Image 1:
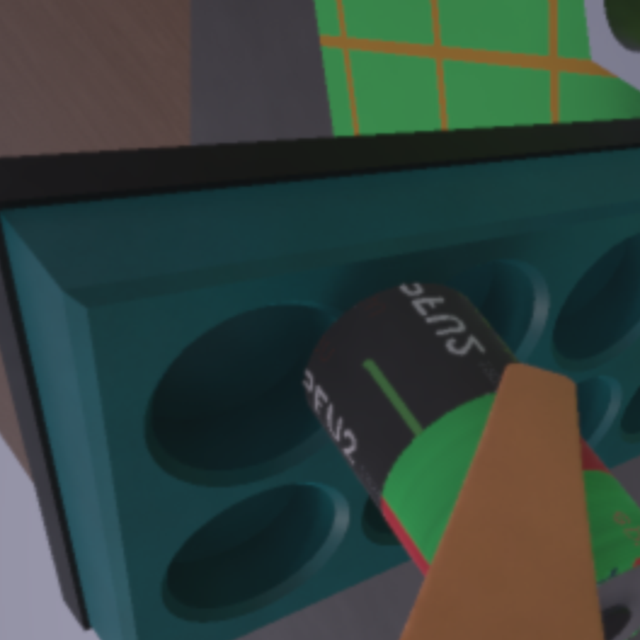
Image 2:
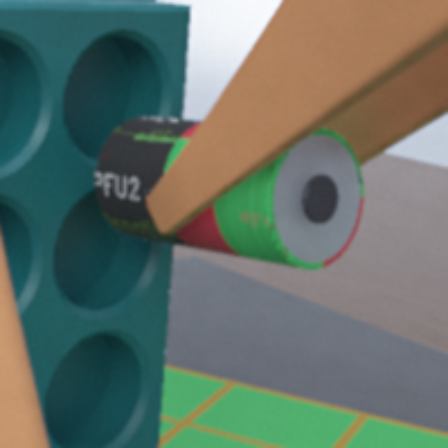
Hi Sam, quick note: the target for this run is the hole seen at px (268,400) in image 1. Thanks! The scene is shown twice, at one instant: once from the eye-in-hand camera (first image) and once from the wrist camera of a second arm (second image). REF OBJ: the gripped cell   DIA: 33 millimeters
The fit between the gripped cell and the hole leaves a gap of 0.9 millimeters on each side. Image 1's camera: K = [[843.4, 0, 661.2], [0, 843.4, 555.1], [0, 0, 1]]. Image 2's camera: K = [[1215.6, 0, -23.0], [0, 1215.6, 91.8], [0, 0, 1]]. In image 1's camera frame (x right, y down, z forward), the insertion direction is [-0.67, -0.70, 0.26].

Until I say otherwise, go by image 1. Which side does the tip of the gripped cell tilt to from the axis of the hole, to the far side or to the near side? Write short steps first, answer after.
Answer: If it were straight, the gripped cell would be seen about 54° from end-on
It's seen about 50° from end-on
Its rear end leans 54 - 50 = 4° to the near side, so its tip points to the far side
Answer: far side
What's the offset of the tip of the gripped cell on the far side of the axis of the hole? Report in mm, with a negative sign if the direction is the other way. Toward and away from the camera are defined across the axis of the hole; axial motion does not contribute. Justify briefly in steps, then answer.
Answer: Image 1: tip at (396, 361), hole at (268, 400)
Image 2: tip at (141, 176), hole at (118, 100)
Let g be the gap along the axis, d the offset away from image 1's camera, and s the offset to the right in image 1
s ≈ 20.4 mm
In image 1 it looks 6.6 mm out along the axis: 0.78 g + 0.62 d - 0.05 s = 6.6
In image 2 it looks 10.4 mm out along the axis: 0.66 g - 0.53 d + 0.53 s = 10.4
Solving: g = 4.6 mm, d = 6.5 mm
Answer: 6.5
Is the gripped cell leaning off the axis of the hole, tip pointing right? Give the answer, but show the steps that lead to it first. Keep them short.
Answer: Tip at (396, 361)
20 mm back along its center line: (456, 440)
If it were straight, that would be at (467, 437)
The difference has a component of 10.7 px left
At about 6.0 px/mm, that's 10.7 / 6.0 = 1.8 mm
Its rear end leans asin(1.8 / 20) = 5° that way, so its tip points right
Answer: yes
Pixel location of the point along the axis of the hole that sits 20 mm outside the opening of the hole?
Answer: (337, 482)
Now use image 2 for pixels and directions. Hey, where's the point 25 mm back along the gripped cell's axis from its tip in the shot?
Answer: (207, 185)
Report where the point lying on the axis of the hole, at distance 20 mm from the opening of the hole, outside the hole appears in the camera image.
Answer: (169, 111)
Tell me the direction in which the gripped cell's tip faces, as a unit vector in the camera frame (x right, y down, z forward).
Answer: [-0.56, -0.03, 0.83]
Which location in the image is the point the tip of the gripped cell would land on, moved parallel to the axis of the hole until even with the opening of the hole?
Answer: (130, 173)
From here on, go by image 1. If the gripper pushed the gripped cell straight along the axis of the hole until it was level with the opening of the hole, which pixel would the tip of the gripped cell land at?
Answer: (381, 344)
